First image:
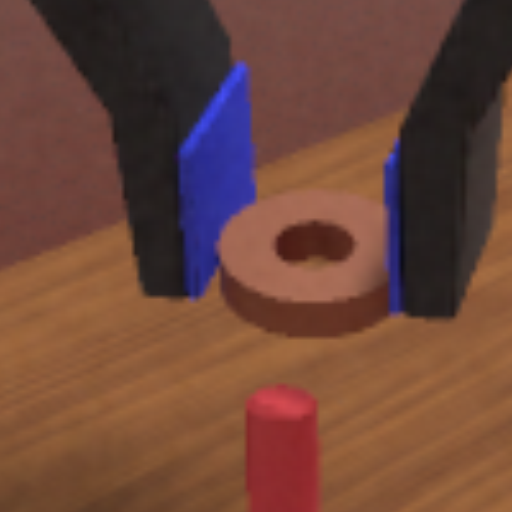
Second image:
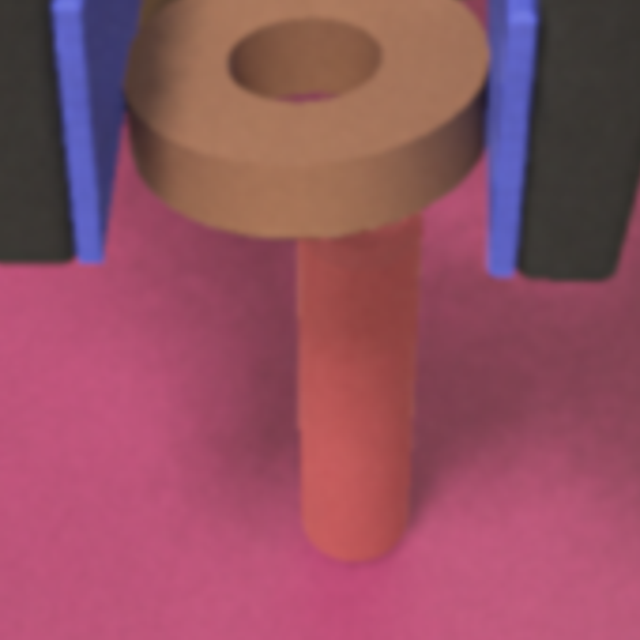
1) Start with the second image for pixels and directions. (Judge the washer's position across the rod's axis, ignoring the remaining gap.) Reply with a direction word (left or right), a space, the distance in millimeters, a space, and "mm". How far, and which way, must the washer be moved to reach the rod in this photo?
right 3 mm

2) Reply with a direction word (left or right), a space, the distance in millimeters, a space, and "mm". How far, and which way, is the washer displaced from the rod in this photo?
left 3 mm

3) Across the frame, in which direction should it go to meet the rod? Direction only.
right

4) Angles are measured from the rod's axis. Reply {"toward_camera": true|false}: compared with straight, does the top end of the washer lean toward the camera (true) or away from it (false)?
{"toward_camera": false}

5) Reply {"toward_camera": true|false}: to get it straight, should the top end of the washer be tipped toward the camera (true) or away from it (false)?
{"toward_camera": true}

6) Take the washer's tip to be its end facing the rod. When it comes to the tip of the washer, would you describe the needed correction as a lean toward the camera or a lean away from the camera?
Away

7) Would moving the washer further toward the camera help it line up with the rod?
No

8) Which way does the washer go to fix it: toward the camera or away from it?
Away from the camera, 4 mm.

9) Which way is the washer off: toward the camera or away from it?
Toward the camera, 4 mm.

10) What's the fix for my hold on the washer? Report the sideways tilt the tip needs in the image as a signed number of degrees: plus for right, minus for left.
-3°

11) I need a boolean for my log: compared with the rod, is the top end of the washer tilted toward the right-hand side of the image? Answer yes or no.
no

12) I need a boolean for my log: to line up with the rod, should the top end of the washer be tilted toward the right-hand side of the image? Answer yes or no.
yes
